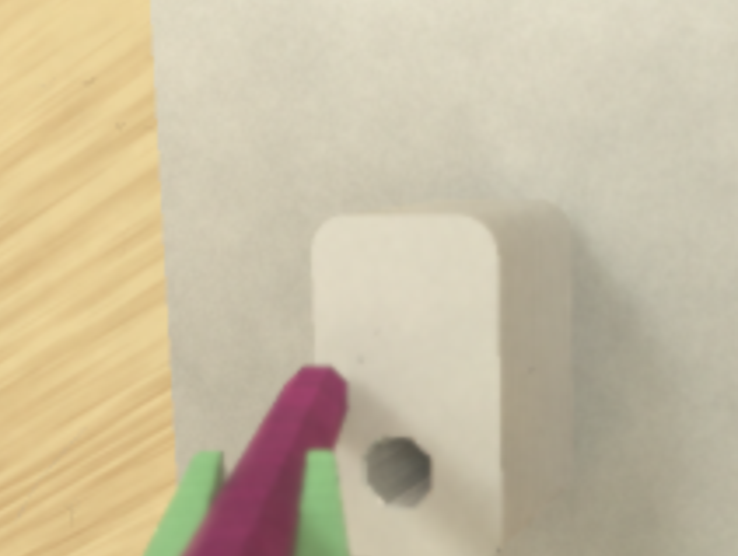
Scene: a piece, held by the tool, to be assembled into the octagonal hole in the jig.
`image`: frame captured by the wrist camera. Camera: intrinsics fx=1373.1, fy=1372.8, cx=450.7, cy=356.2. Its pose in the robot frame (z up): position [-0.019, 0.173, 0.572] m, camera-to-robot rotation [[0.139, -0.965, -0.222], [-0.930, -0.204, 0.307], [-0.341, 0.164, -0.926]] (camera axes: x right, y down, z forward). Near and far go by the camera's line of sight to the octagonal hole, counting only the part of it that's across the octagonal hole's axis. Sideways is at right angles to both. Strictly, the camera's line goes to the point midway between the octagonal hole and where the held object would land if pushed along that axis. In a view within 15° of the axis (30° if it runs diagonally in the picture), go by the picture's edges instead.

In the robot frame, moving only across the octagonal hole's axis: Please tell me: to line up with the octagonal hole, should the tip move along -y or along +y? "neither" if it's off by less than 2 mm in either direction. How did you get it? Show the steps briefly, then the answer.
Move toward the bottom of the picture ≈ 12.3 mm, along [-0.78, -0.62, 0.00]
Move to the far side ≈ -2.4 mm, along [-0.62, 0.78, 0.00]
y: 12.3 × -0.62 + -2.4 × 0.78 = -9.5 mm
So: -y
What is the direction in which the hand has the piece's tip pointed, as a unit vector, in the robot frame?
[-0.05, 0.34, -0.94]
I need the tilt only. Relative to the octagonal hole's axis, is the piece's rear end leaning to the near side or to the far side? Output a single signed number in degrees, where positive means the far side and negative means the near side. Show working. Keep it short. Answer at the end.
Tip at x=317, y=395
50 mm back along its center line: x=257, y=523
If it were straight, that would be at x=52, y=511
The difference has a component of 152.4 px to the near side
At about 10.37 px/mm, that's 152.4 / 10.37 = 14.7 mm
Its rear end leans asin(14.7 / 50) = 17° that way, so its tip points to the far side
So: -17
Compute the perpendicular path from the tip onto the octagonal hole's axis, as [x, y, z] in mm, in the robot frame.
[-8.1, -9.6, 0.0]
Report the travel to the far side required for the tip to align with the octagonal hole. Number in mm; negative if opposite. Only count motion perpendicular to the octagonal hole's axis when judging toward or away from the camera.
-2.4
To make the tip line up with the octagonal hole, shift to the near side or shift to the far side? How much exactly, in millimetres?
Near side, 2.4 mm
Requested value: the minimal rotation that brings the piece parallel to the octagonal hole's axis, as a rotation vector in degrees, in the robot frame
[-20, -3, 0]
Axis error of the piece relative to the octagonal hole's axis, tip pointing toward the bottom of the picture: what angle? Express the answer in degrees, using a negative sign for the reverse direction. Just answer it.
-10
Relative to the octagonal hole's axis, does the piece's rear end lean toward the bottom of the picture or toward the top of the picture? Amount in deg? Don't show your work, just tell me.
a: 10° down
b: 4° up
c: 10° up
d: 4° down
a
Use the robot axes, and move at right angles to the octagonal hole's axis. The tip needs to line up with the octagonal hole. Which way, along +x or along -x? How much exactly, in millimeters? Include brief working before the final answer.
Move toward the bottom of the picture ≈ 12.3 mm, along [-0.78, -0.62, 0.00]
Move to the far side ≈ -2.4 mm, along [-0.62, 0.78, 0.00]
x: 12.3 × -0.78 + -2.4 × -0.62 = -8.1 mm
So: -x, 8.1 mm
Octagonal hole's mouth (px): x=397, y=472
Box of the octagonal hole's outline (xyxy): [365, 437, 431, 507]
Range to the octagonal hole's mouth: 16.1 cm
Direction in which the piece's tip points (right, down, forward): [0.00, -0.18, 0.98]
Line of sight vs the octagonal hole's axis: 27°
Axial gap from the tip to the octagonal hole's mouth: 4.0 mm
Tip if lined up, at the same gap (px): x=384, y=481
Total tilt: 20°
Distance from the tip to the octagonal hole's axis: 12.6 mm
